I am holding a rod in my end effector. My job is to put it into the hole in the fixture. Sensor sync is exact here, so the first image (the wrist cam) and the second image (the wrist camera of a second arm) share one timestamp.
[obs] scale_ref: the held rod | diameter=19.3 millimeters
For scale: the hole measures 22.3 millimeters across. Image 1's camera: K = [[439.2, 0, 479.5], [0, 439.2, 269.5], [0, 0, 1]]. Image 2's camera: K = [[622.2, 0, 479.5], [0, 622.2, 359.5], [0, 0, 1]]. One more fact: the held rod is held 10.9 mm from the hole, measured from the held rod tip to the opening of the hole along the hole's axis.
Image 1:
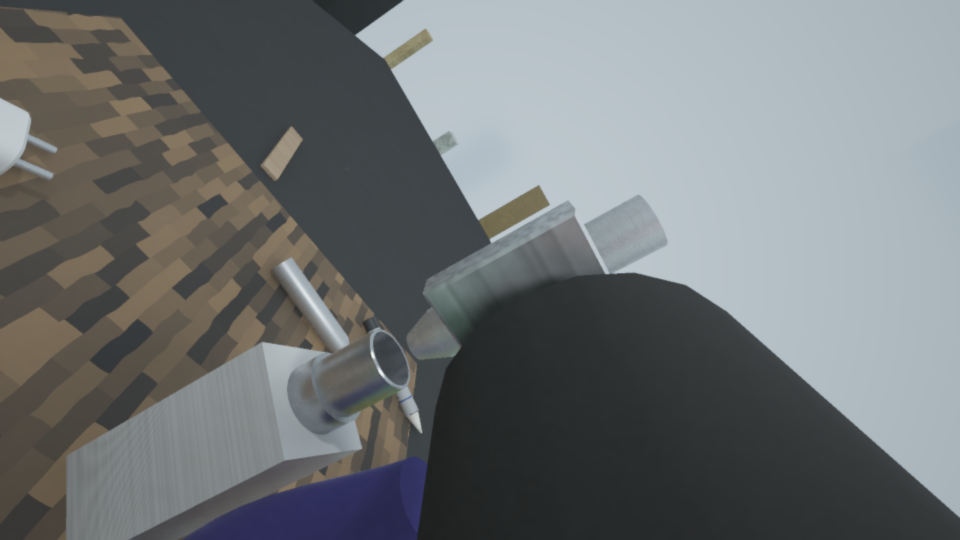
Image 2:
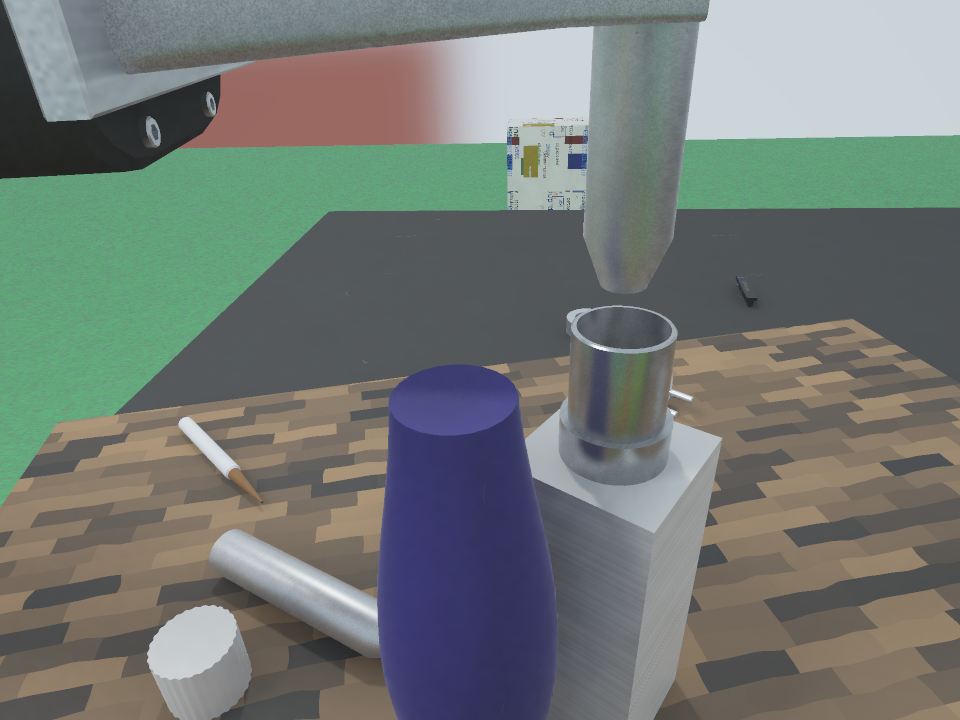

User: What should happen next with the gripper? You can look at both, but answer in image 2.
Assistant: It's lined up and straight, so slide it straight in.
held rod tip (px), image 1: (414, 346)
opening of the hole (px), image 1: (391, 358)
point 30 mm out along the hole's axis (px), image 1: (458, 322)
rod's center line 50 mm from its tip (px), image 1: (533, 283)
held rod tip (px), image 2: (623, 284)
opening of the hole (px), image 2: (623, 326)
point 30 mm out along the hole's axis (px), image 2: (634, 201)
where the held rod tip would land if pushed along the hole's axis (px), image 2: (619, 326)
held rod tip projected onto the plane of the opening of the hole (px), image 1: (390, 359)

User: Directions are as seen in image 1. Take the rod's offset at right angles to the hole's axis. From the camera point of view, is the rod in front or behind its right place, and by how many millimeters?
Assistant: In front, 1 mm
